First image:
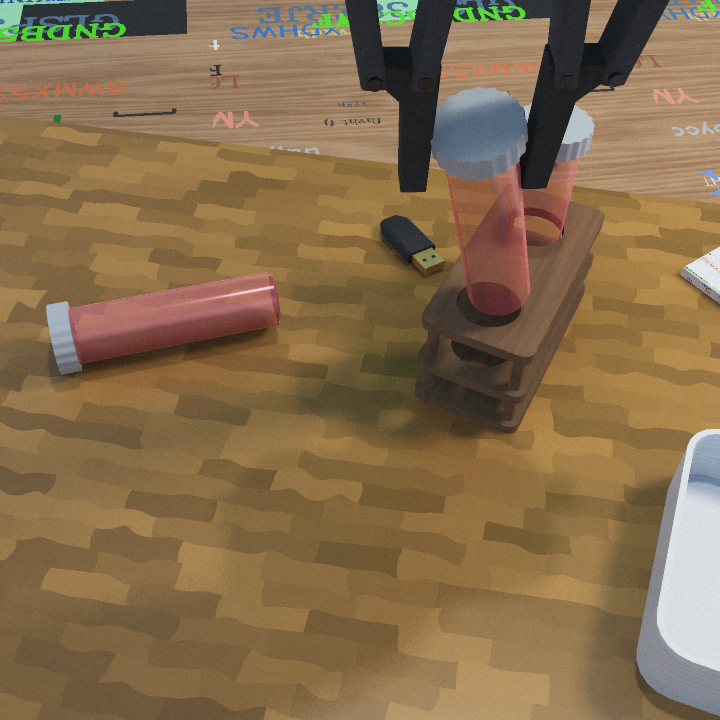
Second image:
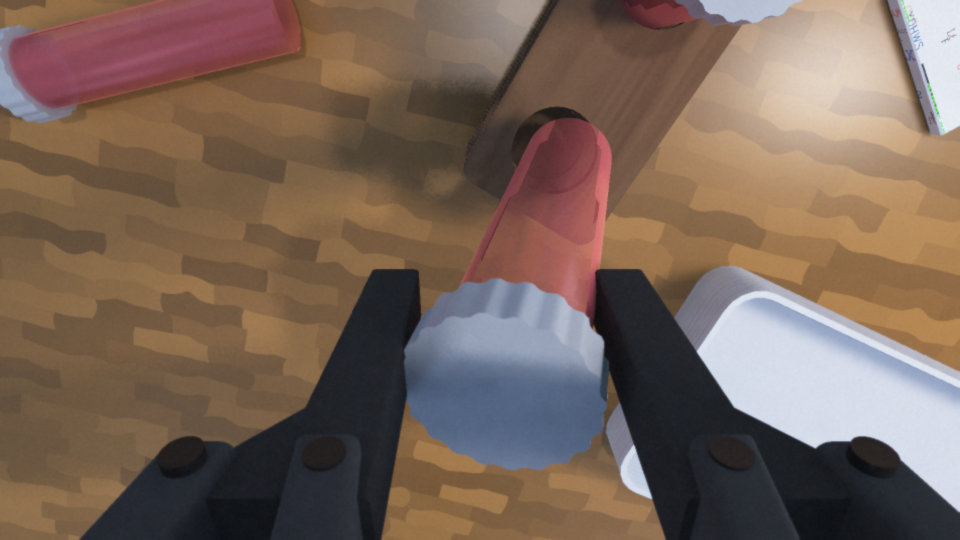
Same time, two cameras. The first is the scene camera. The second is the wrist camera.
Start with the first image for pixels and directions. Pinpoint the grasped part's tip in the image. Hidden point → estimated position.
(499, 290)
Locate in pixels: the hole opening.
(488, 303)
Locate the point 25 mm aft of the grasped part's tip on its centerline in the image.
(494, 255)
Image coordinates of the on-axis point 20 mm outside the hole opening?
(495, 268)
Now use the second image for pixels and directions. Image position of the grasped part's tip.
(568, 158)
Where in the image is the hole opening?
(554, 151)
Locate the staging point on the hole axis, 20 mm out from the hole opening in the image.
(563, 161)
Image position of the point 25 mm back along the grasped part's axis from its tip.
(558, 193)
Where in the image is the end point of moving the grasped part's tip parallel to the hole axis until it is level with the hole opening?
(564, 154)
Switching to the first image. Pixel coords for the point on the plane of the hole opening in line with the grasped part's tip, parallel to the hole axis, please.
(496, 305)
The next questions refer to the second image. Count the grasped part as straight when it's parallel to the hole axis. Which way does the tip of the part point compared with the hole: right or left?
Right
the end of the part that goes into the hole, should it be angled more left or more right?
left
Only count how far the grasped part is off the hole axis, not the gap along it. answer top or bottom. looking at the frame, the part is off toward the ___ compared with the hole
bottom
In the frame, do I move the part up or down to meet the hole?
up
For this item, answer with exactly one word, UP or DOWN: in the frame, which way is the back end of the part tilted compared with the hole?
DOWN
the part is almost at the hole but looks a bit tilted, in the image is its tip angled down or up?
its tip is angled up.
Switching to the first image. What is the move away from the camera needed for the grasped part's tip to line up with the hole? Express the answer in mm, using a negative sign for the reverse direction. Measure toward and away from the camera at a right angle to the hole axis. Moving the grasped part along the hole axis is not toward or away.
0
